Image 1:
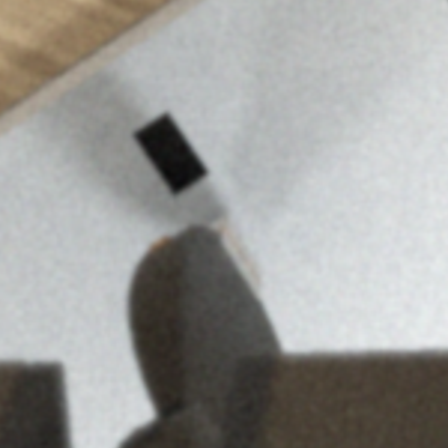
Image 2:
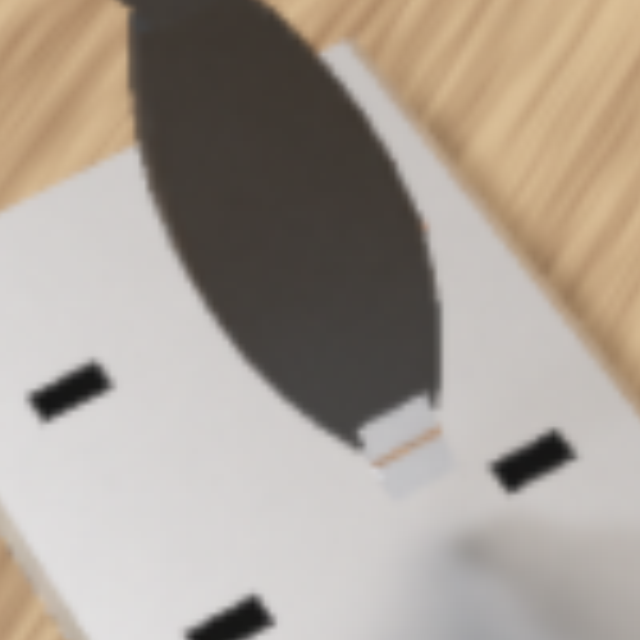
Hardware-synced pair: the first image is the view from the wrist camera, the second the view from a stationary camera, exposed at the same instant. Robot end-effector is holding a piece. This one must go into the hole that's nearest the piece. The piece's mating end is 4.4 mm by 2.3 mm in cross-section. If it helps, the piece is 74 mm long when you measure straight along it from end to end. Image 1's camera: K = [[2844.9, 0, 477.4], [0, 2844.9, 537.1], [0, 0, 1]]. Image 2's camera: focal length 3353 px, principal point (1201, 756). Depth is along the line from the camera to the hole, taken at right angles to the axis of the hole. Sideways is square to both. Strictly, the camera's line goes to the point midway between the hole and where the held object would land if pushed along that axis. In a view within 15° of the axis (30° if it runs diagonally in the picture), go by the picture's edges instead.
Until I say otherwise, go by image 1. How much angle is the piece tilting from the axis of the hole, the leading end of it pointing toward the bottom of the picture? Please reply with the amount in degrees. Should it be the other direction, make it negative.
-5
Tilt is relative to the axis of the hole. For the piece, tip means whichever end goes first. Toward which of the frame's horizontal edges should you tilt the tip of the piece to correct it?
Toward the bottom edge
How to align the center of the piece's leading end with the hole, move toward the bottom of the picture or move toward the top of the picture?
Up
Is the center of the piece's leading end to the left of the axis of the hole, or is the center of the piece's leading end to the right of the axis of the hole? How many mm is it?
3.8 mm right
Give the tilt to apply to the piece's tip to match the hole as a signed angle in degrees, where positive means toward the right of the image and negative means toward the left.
-3°
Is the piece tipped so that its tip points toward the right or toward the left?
Its tip points toward the right.
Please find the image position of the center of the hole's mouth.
(171, 153)
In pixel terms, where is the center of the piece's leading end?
(230, 250)
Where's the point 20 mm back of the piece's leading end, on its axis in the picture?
(214, 344)
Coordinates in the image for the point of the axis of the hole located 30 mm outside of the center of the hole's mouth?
(162, 233)
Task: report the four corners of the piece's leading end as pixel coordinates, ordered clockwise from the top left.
(198, 231), (227, 213), (263, 269), (234, 286)
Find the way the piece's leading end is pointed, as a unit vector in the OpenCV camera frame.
[-0.03, -0.37, 0.93]
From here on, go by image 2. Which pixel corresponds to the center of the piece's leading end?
(419, 474)
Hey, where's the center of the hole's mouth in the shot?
(532, 461)
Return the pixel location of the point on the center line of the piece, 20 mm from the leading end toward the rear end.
(304, 245)
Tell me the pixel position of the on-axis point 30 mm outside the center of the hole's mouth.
(421, 129)
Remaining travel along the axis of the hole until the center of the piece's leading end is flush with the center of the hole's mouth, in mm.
4.3 mm
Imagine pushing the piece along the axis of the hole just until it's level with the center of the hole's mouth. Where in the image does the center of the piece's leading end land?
(435, 516)
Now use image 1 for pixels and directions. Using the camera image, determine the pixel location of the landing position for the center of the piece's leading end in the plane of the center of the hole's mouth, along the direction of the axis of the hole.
(230, 238)
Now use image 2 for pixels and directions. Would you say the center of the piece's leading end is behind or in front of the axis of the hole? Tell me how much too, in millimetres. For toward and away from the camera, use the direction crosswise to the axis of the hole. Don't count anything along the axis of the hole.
1.7 mm in front
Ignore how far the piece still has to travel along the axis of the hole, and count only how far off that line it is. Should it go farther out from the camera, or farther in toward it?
Farther out from the camera, 1.7 mm.
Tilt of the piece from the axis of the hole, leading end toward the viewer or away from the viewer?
Toward
